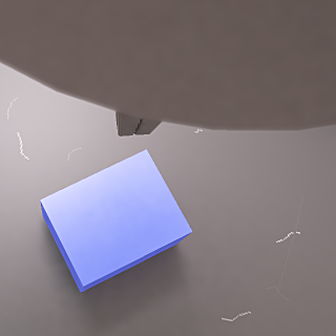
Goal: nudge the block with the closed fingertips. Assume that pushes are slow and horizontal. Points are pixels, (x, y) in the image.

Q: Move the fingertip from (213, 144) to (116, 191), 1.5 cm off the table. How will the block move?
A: It slides, and turns counterclockwise by about 20° (seen from above).

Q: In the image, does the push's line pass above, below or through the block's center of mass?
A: Above it

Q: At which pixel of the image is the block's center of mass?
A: (112, 223)
